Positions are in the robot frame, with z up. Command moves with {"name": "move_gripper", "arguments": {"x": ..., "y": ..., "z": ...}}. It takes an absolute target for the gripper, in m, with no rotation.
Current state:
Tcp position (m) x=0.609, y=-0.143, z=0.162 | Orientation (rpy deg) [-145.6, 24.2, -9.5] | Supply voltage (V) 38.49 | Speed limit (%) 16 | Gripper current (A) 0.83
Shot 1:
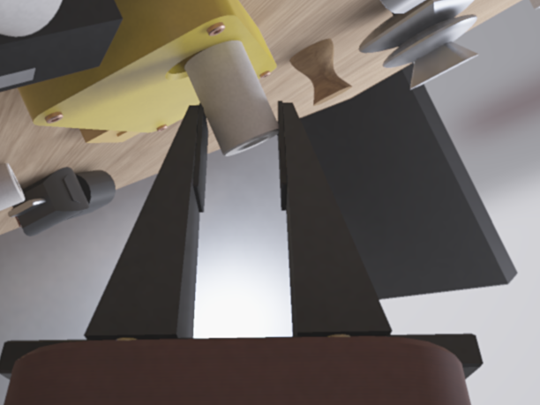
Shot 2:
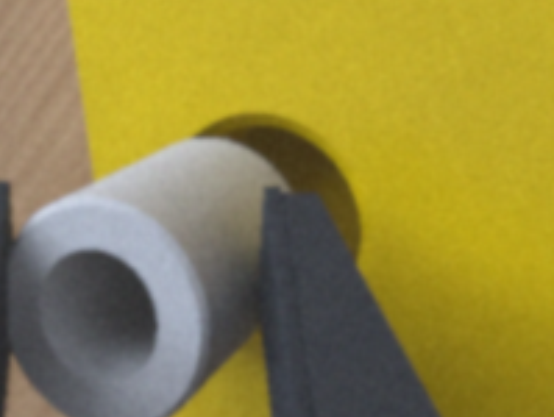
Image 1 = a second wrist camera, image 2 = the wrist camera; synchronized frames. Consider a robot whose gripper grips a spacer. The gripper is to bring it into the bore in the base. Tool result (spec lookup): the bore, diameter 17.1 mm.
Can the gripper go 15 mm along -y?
{"name": "move_gripper", "arguments": {"x": 0.609, "y": -0.158, "z": 0.162}}

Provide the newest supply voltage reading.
38.49 V

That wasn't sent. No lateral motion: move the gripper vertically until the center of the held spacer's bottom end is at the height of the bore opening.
{"name": "move_gripper", "arguments": {"x": 0.609, "y": -0.143, "z": 0.162}}
